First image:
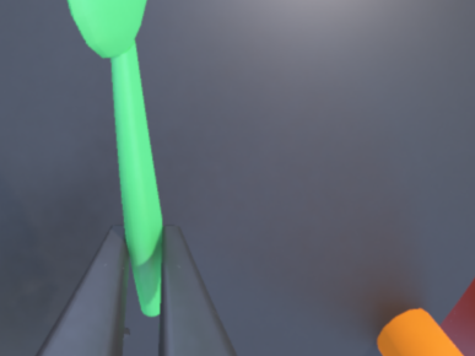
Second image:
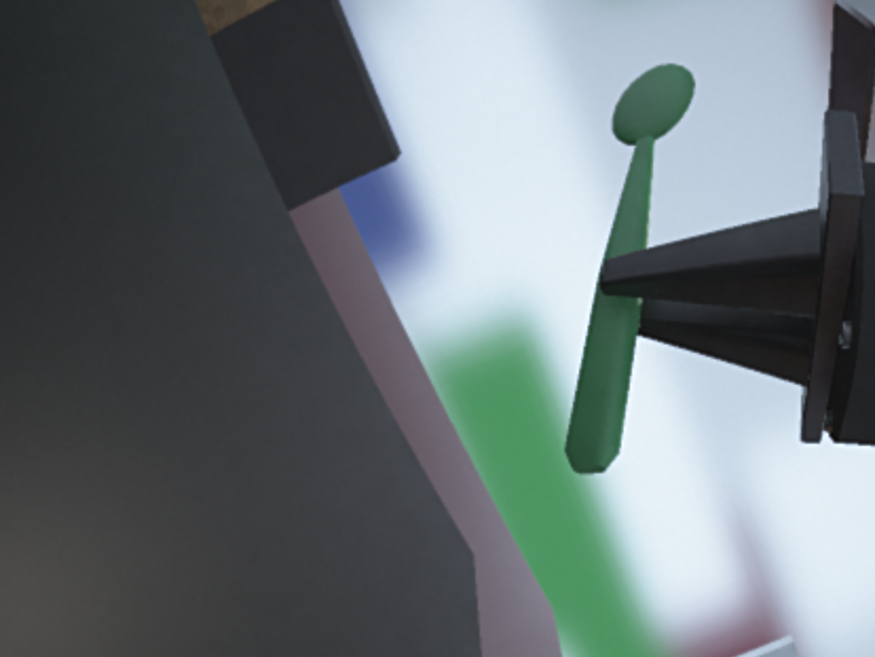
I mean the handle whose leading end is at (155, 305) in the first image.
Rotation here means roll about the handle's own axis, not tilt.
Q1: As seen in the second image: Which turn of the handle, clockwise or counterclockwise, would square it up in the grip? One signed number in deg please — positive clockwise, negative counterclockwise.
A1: 19
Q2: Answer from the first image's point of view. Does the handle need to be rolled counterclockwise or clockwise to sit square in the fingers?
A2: Counterclockwise
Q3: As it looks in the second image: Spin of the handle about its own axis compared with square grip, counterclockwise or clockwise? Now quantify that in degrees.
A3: Counterclockwise, 19°
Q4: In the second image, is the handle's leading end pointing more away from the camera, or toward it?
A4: Toward
